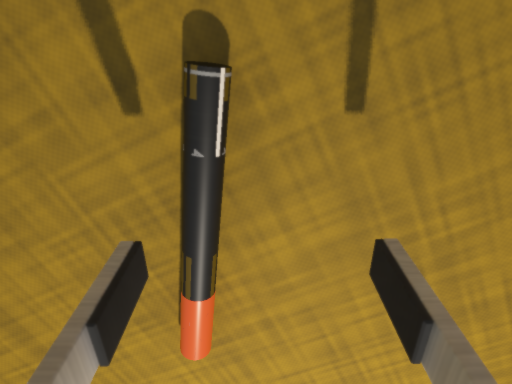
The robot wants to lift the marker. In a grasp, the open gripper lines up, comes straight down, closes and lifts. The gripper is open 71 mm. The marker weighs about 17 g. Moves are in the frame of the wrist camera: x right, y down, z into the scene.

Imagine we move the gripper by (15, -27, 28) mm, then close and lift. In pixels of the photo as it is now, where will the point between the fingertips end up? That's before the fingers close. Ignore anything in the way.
(295, 175)

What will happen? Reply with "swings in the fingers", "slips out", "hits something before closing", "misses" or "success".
hits something before closing
